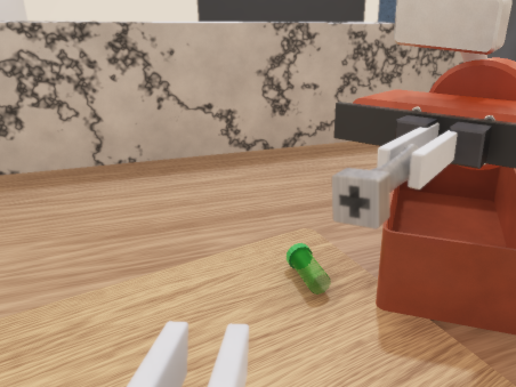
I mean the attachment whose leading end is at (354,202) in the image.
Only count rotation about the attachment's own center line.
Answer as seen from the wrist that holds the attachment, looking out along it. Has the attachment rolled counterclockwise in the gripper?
No
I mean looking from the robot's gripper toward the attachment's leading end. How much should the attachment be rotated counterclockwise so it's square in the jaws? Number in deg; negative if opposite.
4.8
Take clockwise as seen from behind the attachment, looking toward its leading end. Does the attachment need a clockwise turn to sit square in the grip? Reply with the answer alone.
No
